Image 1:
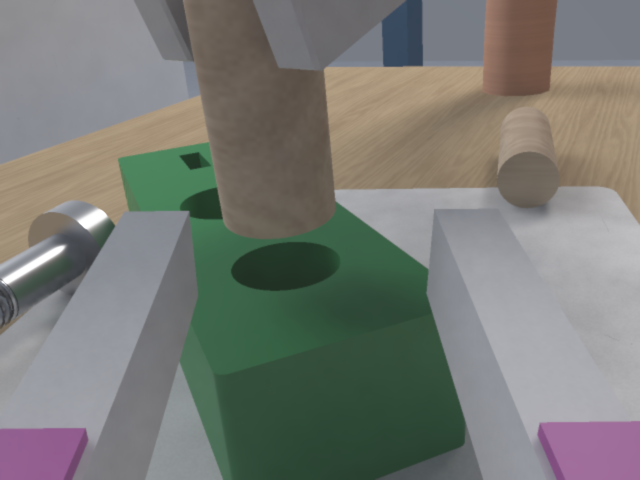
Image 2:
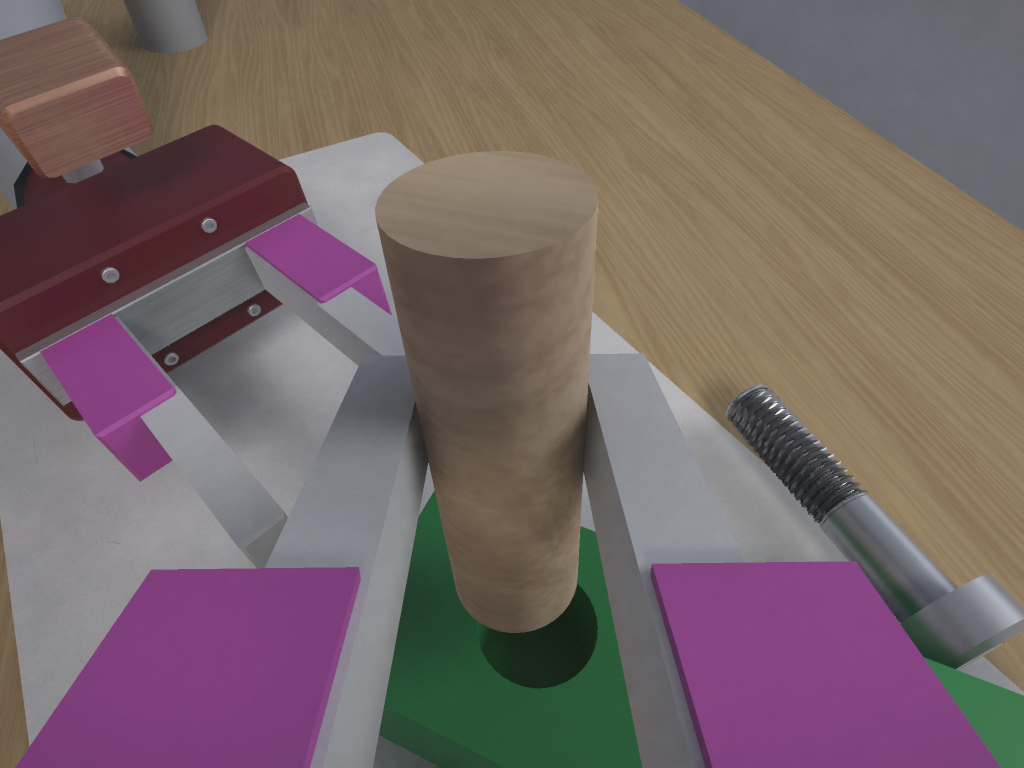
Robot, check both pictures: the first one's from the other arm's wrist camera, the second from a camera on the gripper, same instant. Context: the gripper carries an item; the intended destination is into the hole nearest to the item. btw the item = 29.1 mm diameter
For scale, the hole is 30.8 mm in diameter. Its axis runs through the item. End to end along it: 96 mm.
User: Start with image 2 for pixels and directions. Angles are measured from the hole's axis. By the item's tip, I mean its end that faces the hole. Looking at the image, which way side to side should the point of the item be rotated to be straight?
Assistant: Left

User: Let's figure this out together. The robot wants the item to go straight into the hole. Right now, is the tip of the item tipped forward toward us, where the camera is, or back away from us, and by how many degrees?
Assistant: Forward toward us, 4 degrees.

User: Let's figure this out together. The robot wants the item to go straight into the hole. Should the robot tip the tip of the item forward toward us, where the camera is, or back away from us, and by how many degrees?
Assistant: Back away from us, 4 degrees.

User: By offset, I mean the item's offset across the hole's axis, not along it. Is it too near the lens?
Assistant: No

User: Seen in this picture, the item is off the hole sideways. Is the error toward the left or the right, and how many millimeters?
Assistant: Toward the left, 5.8 mm

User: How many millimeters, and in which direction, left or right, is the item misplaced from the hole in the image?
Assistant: 5.8 mm, left
